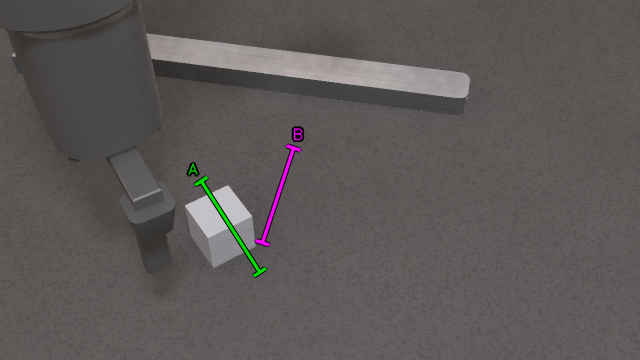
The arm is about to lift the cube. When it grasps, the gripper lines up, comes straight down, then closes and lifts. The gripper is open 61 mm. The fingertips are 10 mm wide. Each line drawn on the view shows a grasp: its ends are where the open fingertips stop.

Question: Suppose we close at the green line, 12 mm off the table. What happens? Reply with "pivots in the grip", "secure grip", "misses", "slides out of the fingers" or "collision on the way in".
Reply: secure grip

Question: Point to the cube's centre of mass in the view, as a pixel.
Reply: [220, 226]
